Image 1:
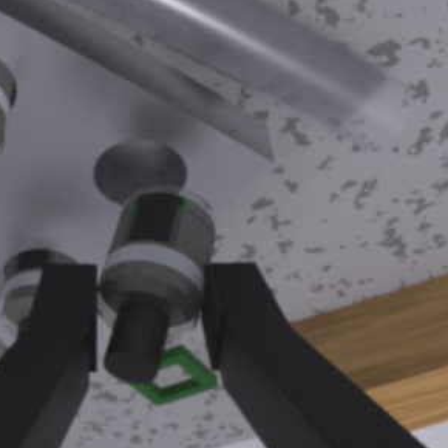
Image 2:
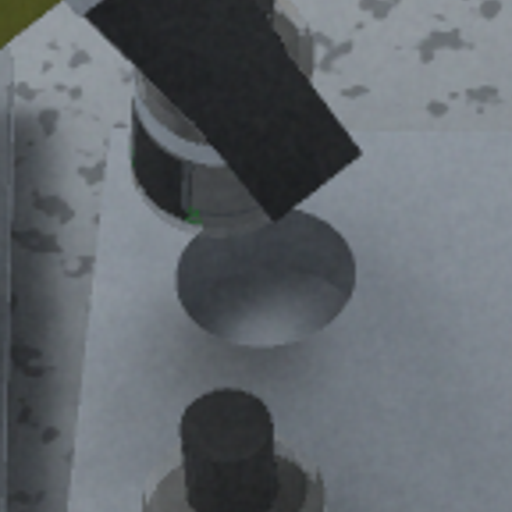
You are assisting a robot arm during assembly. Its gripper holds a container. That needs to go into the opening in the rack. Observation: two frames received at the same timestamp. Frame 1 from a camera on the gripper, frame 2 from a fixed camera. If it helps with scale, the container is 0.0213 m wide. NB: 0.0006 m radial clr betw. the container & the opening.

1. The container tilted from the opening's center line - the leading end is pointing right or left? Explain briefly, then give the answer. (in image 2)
Leading end at (216, 170)
10 mm back along its center line: (219, 128)
If it were straight, that would be at (211, 116)
The difference has a component of 7.1 px right
At about 8.26 px/mm, that's 7.1 / 8.26 = 0.9 mm
Its tail end leans asin(0.9 / 10) = 5° that way, so its leading end points left
So: left
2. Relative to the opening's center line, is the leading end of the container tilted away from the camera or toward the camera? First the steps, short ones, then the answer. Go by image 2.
If it were straight, the container would be seen about 41° from end-on
It's seen about 30° from end-on
Its tail end leans 41 - 30 = 11° toward the camera, so its leading end points away from the camera
So: away
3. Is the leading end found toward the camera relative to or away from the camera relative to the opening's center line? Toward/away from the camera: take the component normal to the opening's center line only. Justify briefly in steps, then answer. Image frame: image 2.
Image 2: leading end at (216, 170), opening at (265, 275)
Image 1: leading end at (171, 213), opening at (140, 175)
Let g be the gap along the axis, d the offset away from image 2's camera, and s the offset to the right in image 2
s ≈ -4.9 mm
In image 2 it looks 13.4 mm out along the axis: 0.64 g + 0.77 d = 13.4
In image 1 it looks 6.9 mm across the axis (right is positive): 0.89 d - 0.46 s = 6.9
Solving: g = 14.7 mm, d = 5.2 mm
So: away
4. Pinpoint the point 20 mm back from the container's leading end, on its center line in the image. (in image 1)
(153, 282)
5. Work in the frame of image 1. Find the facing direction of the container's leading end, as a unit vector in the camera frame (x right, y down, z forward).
[0.25, -0.67, 0.70]
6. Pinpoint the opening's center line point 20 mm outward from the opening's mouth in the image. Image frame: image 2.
(256, 170)
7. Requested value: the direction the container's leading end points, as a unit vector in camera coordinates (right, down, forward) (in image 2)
[-0.07, 0.56, 0.83]
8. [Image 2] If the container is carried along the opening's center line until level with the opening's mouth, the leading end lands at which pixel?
(223, 246)
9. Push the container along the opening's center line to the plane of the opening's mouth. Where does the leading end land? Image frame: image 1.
(169, 169)
